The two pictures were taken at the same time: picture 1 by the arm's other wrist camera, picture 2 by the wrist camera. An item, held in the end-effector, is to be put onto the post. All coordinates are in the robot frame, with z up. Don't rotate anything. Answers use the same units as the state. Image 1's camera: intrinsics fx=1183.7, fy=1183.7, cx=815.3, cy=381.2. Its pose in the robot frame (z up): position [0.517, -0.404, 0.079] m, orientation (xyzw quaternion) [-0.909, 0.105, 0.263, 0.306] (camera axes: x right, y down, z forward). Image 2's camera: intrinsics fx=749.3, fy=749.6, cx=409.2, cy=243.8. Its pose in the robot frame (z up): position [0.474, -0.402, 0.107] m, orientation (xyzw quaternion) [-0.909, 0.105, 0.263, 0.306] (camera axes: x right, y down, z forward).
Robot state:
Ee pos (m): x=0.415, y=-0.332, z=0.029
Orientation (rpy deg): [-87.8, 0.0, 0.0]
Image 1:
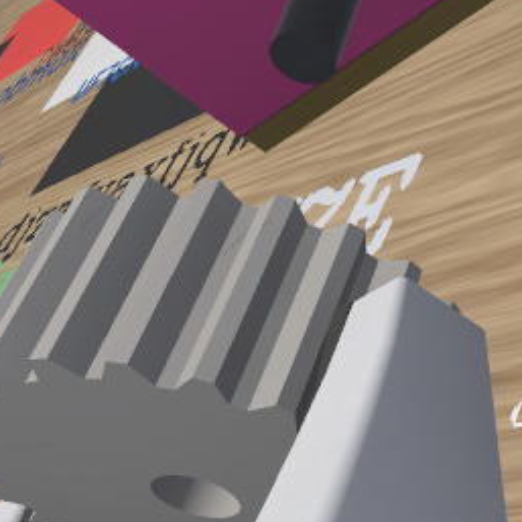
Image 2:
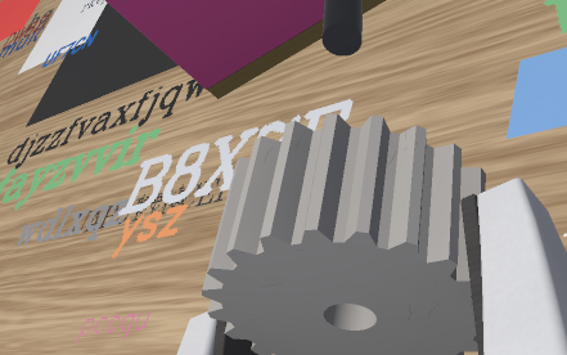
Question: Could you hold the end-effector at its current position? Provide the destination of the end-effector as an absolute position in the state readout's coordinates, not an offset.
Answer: x=0.415, y=-0.332, z=0.029

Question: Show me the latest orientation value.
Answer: [-87.8, 0.0, 0.0]

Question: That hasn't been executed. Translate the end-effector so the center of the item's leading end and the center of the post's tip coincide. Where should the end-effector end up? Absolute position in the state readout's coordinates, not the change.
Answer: x=0.413, y=-0.291, z=0.035
